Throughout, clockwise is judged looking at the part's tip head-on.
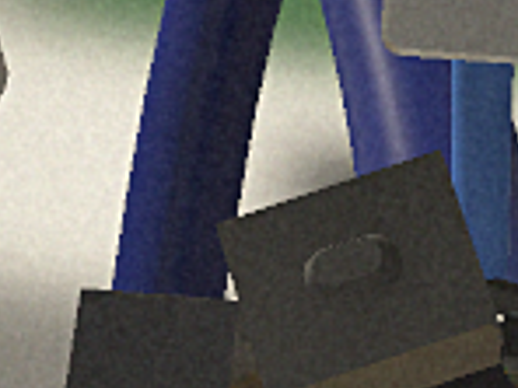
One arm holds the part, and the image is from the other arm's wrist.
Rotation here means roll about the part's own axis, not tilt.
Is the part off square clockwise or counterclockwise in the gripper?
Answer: Counterclockwise
